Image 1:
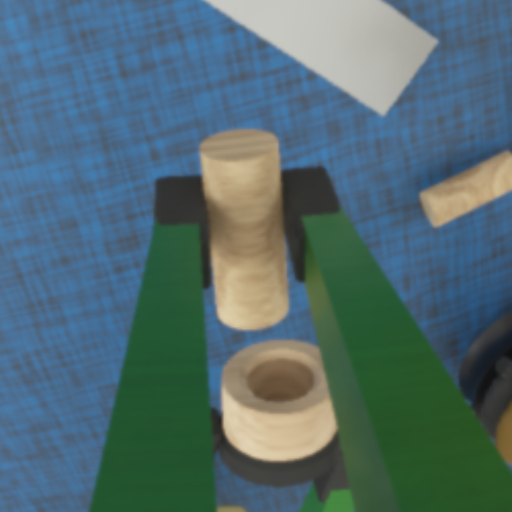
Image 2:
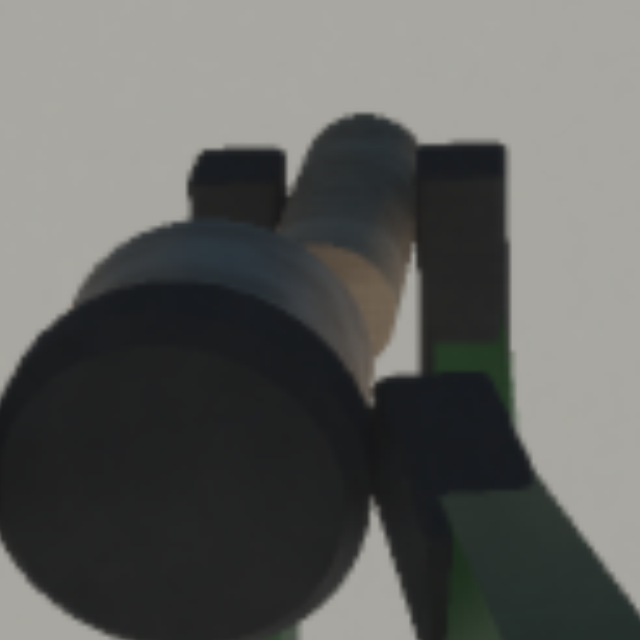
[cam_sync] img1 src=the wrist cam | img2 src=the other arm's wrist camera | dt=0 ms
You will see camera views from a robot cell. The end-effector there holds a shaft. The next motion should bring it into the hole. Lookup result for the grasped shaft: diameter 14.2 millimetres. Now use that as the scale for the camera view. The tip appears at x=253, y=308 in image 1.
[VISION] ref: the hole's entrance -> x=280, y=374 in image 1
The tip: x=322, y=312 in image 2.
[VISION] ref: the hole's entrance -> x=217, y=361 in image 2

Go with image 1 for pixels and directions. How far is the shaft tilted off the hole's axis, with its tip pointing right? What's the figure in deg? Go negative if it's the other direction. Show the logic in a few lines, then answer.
Tip at x=253, y=308
30 mm back along its center line: x=241, y=175
If it were straight, that would be at x=248, y=176
The difference has a component of 7.0 px left
At about 5.48 px/mm, that's 7.0 / 5.48 = 1.3 mm
Its tail end leans asin(1.3 / 30) = 2° that way, so its tip points right
So: 2

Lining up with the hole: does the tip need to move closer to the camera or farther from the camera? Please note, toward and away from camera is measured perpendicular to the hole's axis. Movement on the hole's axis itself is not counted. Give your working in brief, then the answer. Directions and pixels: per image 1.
Image 1: tip at x=253, y=308, hole at x=280, y=374
Image 2: tip at x=322, y=312, hole at x=217, y=361
Let g be the gap along the axis, d the offset away from image 1's camera, and s the offset to the right in image 1
s ≈ -5.6 mm
In image 1 it looks 13.6 mm out along the axis: 0.75 g + 0.66 d + 0.01 s = 13.6
In image 2 it looks 8.1 mm across the axis (right is positive): -0.43 d - 0.9 s = 8.1
Solving: g = 24.5 mm, d = -7.1 mm
So: Farther
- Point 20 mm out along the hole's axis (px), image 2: x=248, y=268
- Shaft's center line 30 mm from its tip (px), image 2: x=359, y=194
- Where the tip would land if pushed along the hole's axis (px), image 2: x=294, y=430
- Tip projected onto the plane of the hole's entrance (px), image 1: x=255, y=396

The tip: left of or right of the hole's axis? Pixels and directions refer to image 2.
Right
